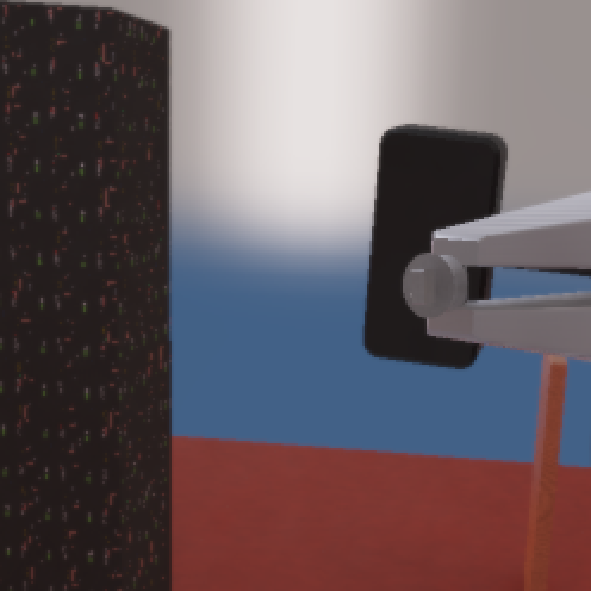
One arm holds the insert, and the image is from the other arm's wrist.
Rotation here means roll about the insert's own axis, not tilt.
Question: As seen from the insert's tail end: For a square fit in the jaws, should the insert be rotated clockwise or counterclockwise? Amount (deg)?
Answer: Counterclockwise, 6°
